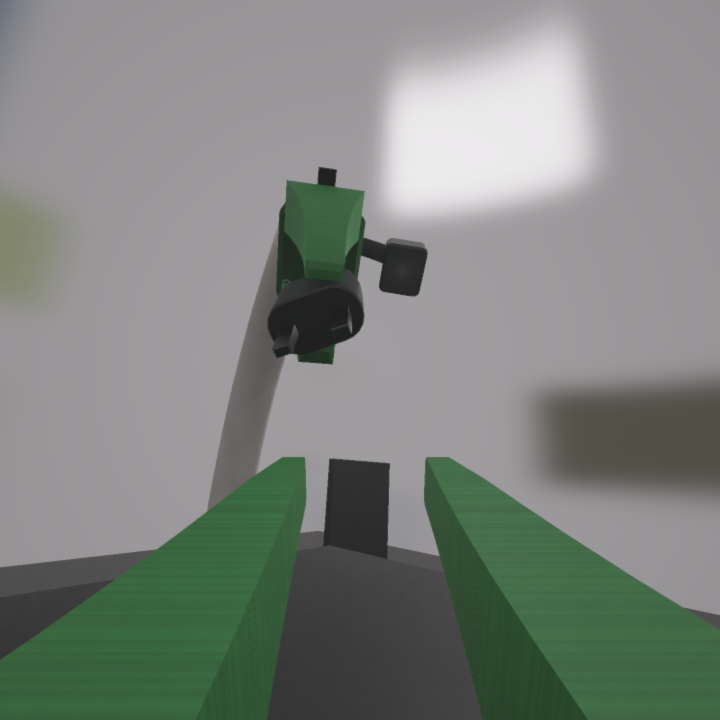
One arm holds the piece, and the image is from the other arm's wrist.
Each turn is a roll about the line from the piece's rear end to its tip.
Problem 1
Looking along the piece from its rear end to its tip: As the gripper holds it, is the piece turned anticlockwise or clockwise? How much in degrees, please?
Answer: Clockwise, 27°
